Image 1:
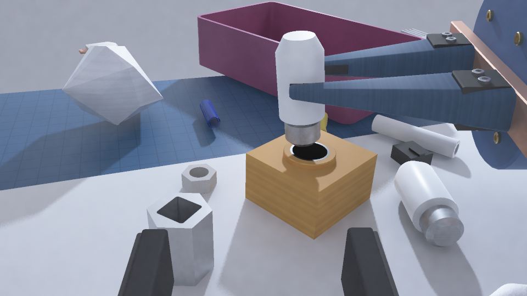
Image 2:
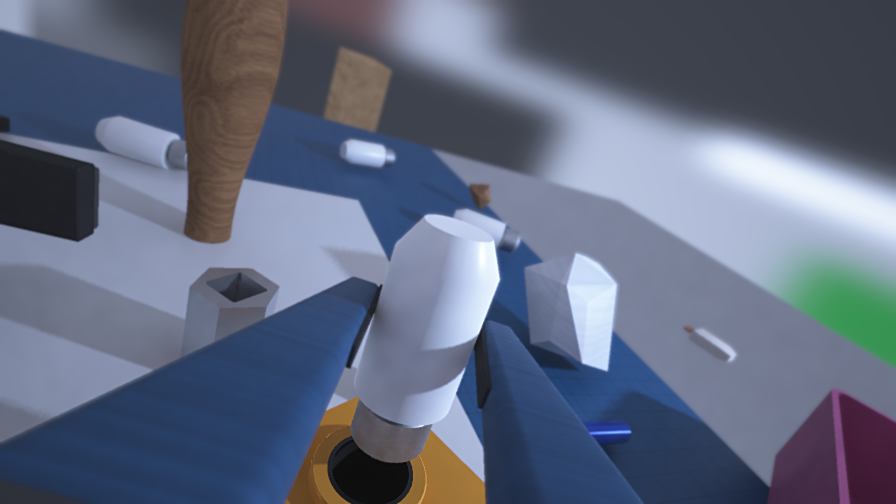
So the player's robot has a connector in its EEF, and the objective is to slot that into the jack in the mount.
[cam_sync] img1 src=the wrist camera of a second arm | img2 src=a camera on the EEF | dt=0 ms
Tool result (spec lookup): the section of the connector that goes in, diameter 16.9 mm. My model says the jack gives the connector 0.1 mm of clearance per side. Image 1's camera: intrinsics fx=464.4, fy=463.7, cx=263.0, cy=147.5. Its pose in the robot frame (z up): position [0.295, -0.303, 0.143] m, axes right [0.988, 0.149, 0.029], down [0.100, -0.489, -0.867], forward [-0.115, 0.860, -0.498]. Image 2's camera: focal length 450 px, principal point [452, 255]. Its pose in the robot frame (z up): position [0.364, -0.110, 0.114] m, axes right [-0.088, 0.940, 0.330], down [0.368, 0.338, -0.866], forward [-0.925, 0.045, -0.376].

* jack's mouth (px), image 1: [309, 150]
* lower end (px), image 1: [302, 140]
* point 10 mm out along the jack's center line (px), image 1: [311, 132]
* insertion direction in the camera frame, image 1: [-0.03, 0.87, 0.50]
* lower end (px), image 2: [385, 442]
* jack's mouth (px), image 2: [371, 468]
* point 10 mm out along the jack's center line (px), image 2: [383, 436]
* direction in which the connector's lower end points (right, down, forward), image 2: [-0.31, 0.91, 0.28]
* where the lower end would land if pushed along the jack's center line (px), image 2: [379, 456]
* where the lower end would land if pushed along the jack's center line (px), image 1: [302, 148]
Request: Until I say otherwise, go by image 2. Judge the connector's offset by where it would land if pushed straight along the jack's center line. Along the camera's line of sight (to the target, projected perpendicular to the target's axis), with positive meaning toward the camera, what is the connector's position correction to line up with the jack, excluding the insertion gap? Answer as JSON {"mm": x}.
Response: {"mm": 3.8}
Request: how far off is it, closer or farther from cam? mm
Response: farther, 3.8 mm
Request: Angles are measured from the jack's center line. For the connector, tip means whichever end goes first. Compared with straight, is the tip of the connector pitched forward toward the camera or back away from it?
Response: The tip is pitched forward toward the camera.
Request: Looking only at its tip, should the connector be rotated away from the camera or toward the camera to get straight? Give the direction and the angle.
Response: Away from the camera, 6°
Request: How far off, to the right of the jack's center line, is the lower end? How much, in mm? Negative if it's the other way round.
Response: 0.8
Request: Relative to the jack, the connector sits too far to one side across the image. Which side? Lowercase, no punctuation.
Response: right
